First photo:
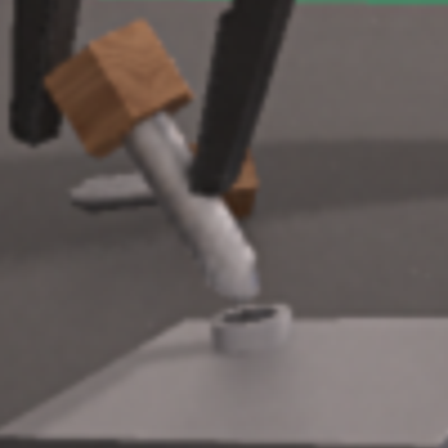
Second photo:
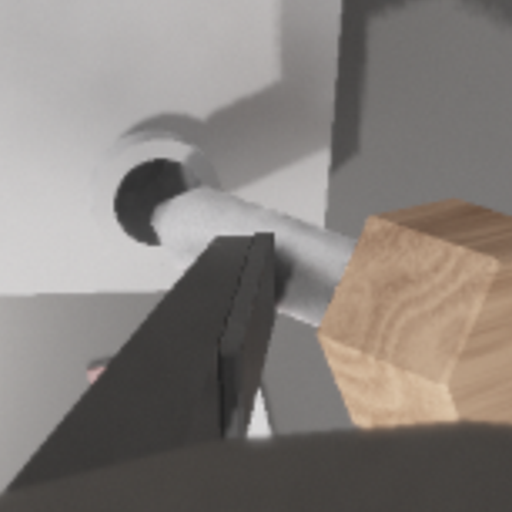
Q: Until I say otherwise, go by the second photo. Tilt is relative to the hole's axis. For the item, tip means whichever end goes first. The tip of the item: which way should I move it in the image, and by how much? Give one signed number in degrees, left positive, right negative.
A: -28°

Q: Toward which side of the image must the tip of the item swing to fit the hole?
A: Right

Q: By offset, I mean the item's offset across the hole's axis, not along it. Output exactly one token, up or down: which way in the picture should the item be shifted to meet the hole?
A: up

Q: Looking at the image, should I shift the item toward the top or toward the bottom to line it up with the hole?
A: Shift it toward the top of the image.

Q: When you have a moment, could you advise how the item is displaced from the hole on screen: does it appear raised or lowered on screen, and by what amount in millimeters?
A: Lowered, 1 mm
